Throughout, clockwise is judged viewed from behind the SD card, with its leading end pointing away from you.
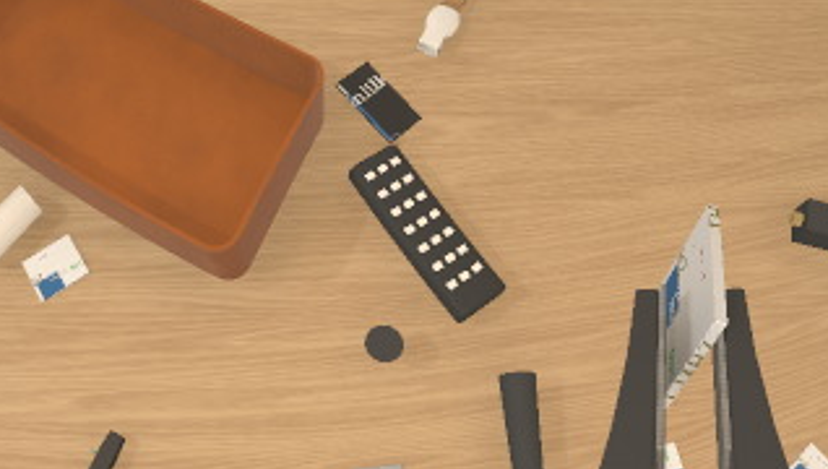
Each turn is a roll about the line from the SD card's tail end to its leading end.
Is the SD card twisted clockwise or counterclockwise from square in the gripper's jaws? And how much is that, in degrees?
clockwise, 24°
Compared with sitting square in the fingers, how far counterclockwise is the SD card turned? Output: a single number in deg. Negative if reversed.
-24
